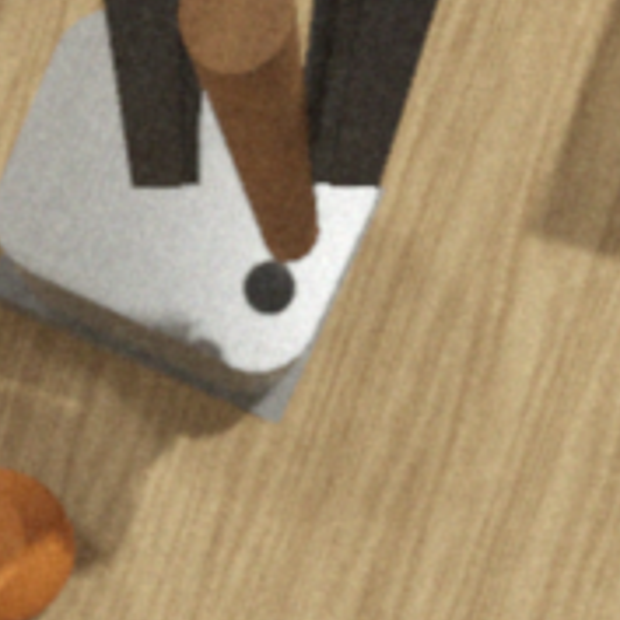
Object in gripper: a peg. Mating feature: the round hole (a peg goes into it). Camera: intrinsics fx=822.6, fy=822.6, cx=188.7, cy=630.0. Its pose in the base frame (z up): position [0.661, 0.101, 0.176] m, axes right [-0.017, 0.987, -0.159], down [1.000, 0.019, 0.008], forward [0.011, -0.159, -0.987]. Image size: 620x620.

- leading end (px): (291, 232)
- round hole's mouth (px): (269, 288)
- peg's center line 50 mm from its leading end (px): (253, 76)
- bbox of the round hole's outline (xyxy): [243, 260, 296, 315]
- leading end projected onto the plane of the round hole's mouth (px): (271, 298)
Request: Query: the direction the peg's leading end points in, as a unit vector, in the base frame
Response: [-0.18, 0.03, -0.98]
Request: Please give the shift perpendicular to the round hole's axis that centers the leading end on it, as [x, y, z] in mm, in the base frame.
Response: [-1.7, -0.2, 0.2]
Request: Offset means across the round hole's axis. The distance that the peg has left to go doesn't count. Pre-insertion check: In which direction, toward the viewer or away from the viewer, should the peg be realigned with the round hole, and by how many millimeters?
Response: Away from the viewer, 2 mm
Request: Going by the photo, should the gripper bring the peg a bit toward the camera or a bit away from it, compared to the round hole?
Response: A bit away from the camera, 2 mm.
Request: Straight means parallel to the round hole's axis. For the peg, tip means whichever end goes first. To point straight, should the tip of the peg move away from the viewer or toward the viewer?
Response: toward
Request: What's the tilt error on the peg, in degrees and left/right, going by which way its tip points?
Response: 8° right
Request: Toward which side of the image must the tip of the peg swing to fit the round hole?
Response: Left
